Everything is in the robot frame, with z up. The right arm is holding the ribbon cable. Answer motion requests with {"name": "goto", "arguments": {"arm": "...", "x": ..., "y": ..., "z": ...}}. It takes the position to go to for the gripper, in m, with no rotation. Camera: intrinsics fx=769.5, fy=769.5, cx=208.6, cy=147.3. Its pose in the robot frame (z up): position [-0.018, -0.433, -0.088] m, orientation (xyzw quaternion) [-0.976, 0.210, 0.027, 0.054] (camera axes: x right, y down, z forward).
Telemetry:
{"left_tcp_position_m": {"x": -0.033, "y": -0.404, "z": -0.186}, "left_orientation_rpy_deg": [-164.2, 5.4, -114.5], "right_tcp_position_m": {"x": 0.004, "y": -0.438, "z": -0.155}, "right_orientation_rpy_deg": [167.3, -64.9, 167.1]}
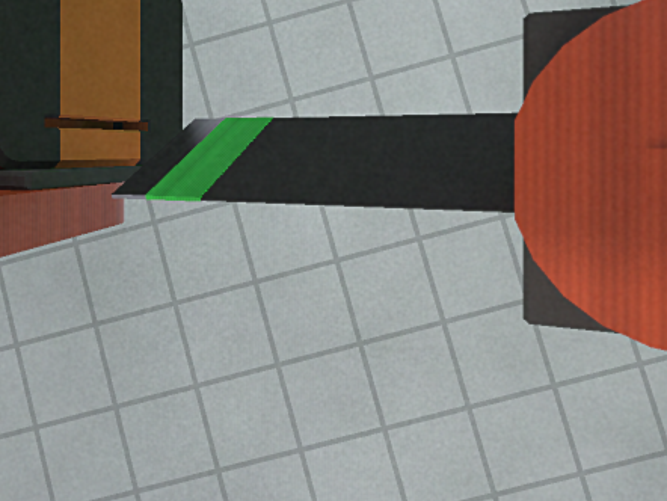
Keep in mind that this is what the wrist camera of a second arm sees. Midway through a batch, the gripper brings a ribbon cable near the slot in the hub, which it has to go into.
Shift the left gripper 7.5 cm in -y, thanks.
{"name": "goto", "arguments": {"arm": "left", "x": -0.033, "y": -0.479, "z": -0.186}}
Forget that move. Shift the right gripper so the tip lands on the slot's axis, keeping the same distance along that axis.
{"name": "goto", "arguments": {"arm": "right", "x": 0.005, "y": -0.435, "z": -0.155}}
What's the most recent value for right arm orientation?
[167.3, -64.9, 167.1]
